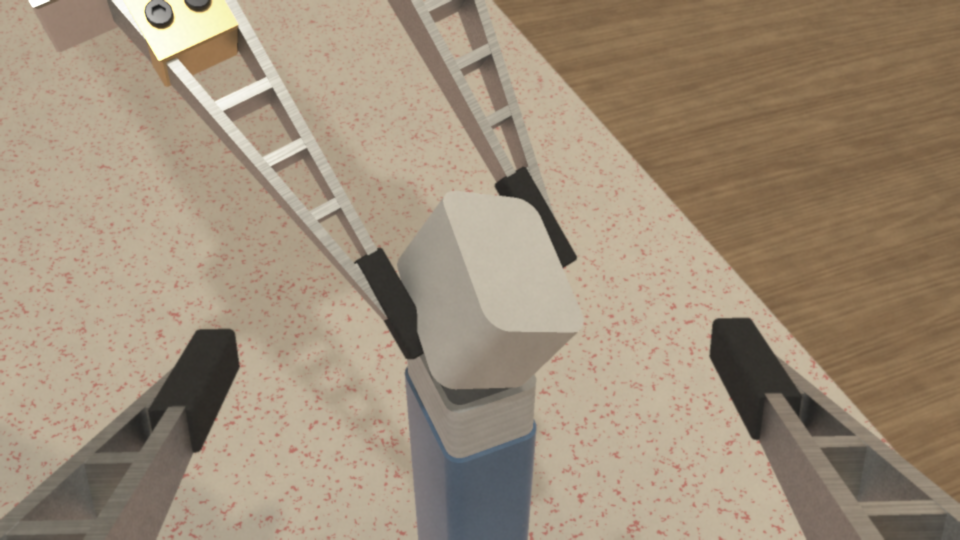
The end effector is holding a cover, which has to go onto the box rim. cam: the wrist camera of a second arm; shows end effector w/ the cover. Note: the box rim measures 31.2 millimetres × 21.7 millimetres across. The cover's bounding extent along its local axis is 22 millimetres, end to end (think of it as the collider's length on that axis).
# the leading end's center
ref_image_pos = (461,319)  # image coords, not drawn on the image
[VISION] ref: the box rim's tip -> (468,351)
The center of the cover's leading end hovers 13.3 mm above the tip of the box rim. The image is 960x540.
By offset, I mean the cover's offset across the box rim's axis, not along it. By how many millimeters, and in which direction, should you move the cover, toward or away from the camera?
2.7 mm away from the camera
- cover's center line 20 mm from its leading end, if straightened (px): (460,250)
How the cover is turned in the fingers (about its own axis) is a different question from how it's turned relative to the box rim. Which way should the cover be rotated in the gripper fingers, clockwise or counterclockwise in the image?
Counterclockwise
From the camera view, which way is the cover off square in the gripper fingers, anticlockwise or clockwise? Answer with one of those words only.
clockwise
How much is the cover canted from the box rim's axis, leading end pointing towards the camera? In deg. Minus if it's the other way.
-5
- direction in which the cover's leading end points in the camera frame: [-0.49, 0.59, 0.65]
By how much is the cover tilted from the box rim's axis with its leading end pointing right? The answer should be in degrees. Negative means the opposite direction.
-29
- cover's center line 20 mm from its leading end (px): (508,265)
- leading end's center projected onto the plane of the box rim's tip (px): (462,360)
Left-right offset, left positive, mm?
1.5 mm
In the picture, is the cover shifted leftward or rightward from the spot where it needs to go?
It's shifted leftward.
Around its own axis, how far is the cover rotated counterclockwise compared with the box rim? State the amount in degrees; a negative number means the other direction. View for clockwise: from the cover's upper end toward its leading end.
-2
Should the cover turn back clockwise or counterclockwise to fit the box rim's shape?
counterclockwise
